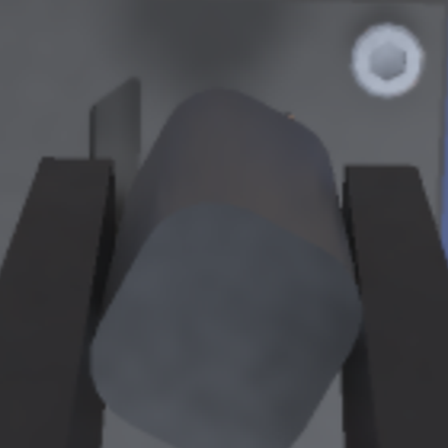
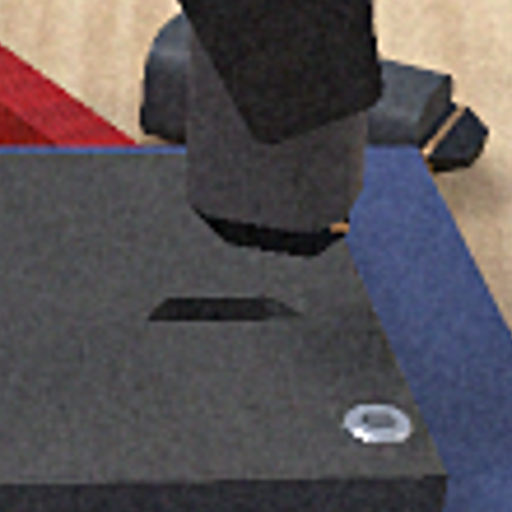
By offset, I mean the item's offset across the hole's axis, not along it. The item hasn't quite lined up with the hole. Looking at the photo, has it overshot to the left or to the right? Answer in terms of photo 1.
It has overshot to the right.
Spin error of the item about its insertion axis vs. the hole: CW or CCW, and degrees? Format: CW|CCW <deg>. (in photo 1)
CW 27.2
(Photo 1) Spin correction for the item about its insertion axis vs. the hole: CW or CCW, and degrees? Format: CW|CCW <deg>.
CCW 27.2
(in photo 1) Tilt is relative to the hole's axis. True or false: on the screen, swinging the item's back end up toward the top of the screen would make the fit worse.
False
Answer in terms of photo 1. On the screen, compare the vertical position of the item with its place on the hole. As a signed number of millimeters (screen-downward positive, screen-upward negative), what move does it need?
+1.4 mm
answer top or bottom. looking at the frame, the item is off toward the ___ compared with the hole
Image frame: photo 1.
top
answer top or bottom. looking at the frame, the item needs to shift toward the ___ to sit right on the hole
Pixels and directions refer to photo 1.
bottom
